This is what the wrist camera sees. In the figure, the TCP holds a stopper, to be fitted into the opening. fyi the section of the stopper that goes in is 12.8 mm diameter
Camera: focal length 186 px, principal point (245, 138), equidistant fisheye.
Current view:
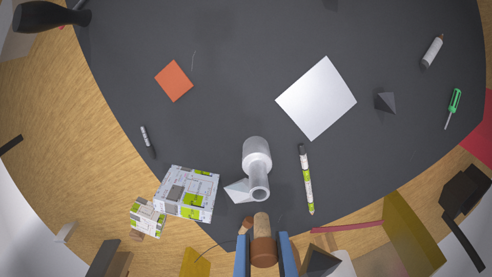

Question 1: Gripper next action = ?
Tilt the stopper's rear end 5 degrees further from the camera, pivoting on its tip. Then guide it straight in.
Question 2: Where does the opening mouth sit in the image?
(259, 194)
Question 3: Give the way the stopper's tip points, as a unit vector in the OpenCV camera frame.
[0.01, -0.35, 0.94]
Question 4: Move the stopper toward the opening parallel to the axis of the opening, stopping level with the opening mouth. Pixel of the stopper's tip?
(259, 194)
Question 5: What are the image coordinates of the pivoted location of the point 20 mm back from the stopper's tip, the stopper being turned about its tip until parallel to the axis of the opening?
(262, 237)
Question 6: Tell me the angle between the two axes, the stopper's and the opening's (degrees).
5
